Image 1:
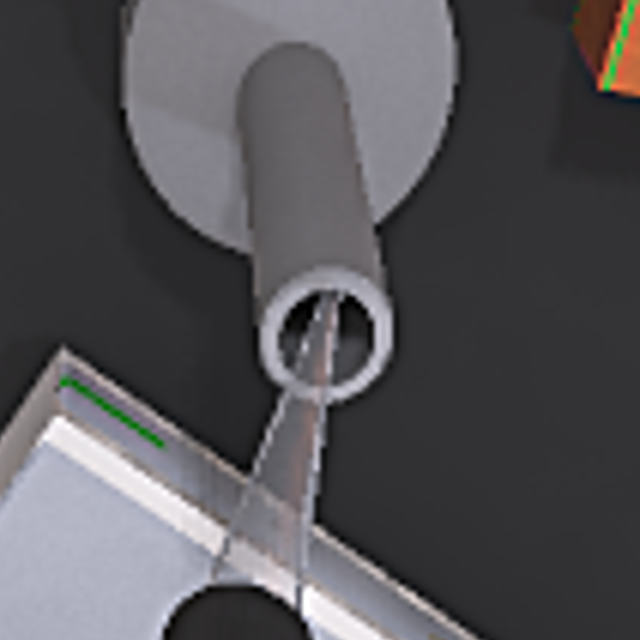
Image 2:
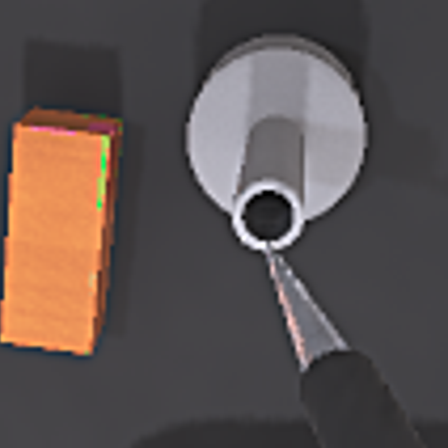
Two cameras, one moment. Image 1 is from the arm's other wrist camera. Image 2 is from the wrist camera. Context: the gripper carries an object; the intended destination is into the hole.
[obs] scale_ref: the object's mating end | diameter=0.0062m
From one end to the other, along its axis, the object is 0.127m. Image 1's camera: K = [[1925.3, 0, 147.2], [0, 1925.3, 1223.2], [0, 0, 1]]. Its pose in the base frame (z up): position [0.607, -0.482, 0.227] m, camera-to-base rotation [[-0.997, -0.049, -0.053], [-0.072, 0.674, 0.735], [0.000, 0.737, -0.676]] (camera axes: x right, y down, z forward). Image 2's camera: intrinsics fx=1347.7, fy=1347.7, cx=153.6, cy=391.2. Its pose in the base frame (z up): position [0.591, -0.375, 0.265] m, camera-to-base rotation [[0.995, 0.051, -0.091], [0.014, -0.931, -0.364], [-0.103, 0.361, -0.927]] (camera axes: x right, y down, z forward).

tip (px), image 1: [332, 294]
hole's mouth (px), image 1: [326, 339]
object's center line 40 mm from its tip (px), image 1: [265, 548]
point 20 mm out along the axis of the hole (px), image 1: [345, 463]
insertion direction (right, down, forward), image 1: [0.00, -0.74, 0.68]
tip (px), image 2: [268, 247]
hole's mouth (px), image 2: [268, 216]
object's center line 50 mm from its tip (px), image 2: [335, 378]
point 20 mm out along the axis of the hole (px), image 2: [264, 254]
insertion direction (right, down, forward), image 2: [0.10, -0.36, 0.93]
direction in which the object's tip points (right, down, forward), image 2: [-0.06, -0.38, 0.92]
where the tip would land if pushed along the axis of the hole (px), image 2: [268, 244]
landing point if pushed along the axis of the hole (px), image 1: [330, 284]
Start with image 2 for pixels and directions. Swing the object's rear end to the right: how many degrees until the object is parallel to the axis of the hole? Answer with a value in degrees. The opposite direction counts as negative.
-10
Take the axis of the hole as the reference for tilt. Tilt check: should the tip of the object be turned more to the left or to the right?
right
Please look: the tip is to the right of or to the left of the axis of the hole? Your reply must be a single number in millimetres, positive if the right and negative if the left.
0
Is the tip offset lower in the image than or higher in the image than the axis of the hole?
lower
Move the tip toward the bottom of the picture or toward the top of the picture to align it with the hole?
up
